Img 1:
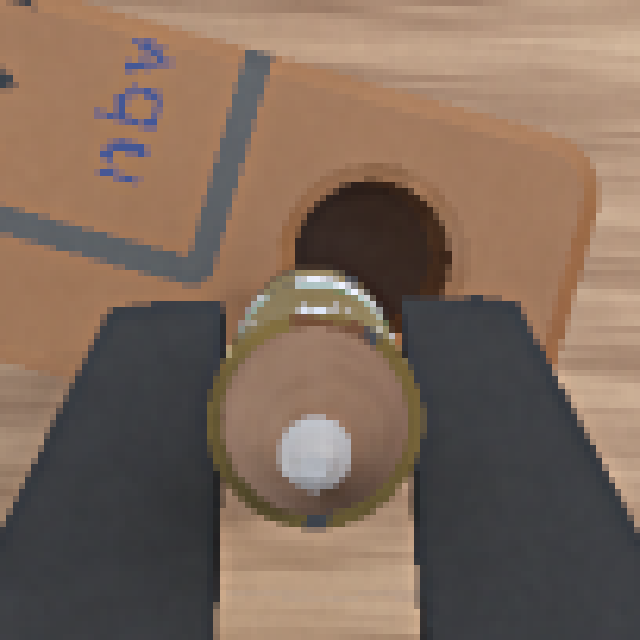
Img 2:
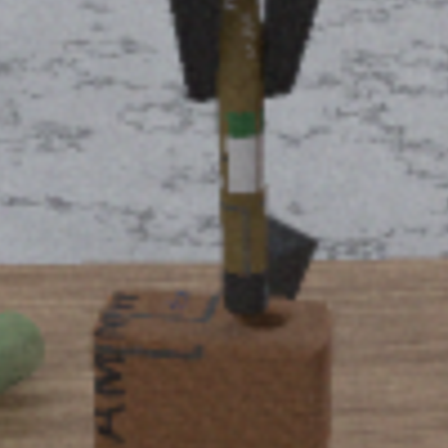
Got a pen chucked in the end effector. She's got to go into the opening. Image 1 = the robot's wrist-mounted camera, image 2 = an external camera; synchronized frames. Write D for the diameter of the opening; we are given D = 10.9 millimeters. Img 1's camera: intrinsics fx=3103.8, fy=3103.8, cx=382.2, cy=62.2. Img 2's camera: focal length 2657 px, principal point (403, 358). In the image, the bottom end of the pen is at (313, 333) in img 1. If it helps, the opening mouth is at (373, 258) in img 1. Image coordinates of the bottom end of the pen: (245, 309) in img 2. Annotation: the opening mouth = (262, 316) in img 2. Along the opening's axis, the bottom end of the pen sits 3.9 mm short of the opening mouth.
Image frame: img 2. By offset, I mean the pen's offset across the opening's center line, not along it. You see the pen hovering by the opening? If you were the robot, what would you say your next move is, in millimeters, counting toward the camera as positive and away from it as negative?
-5.5 mm
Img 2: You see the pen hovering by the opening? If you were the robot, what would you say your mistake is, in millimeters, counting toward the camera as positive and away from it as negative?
+5.5 mm
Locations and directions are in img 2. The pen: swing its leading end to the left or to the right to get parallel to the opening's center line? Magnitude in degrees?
2.2° left
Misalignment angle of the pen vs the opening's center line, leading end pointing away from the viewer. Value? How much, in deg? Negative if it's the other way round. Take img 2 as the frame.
0.9
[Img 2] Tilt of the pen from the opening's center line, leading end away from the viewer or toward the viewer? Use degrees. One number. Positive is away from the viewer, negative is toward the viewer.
0.9
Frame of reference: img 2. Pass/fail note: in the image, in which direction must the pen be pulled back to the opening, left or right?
Right
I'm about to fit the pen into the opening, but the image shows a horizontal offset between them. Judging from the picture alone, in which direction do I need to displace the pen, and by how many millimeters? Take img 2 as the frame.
Right, 3.6 mm.
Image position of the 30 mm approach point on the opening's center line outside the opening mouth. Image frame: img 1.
(403, 265)
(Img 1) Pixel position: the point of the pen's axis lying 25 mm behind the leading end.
(313, 354)
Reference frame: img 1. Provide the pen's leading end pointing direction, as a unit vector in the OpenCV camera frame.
[-0.02, 0.04, 1.00]
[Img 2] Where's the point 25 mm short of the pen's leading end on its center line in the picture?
(242, 197)
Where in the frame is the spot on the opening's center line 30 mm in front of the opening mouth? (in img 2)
(265, 182)
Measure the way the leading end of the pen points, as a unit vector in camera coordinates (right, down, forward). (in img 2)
[0.00, 0.91, 0.42]
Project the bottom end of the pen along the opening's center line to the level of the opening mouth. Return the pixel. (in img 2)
(245, 326)
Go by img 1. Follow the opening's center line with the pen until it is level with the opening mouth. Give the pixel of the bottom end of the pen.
(311, 331)
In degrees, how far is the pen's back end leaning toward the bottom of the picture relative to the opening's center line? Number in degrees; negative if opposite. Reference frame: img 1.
0.6
